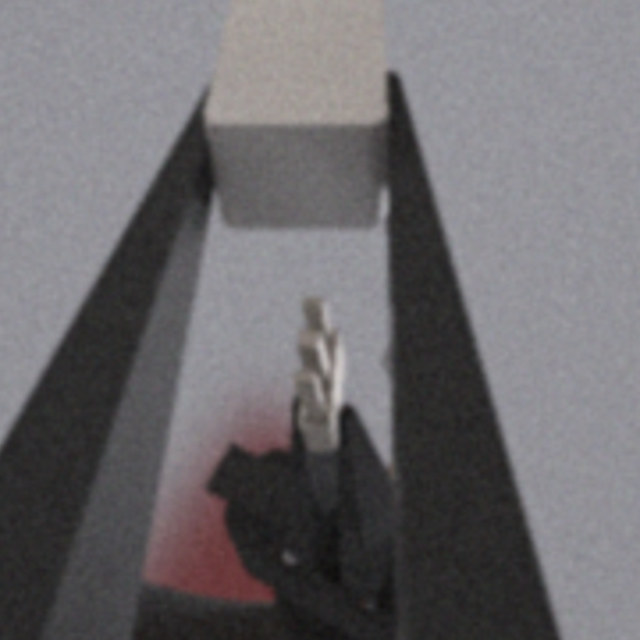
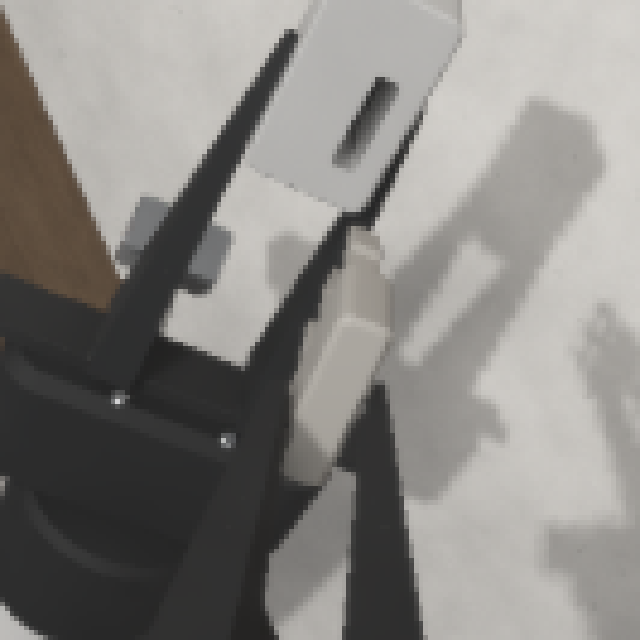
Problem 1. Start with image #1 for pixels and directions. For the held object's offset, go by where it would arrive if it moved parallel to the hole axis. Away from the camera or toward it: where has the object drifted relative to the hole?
Away from it
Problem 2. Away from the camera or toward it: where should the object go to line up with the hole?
Toward it
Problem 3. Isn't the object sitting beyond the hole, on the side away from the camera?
Yes
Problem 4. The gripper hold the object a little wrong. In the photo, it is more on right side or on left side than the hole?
Right side
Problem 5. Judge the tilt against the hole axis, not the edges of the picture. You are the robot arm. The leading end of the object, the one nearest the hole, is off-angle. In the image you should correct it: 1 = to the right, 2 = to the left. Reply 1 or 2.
1
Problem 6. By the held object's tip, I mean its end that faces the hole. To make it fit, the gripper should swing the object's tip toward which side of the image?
Right
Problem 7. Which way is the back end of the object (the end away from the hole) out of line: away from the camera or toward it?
Away from the camera
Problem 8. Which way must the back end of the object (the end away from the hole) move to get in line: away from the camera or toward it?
Toward it
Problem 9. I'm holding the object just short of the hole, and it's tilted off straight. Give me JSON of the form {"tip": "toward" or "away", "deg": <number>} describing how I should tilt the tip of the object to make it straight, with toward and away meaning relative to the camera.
{"tip": "away", "deg": 11}
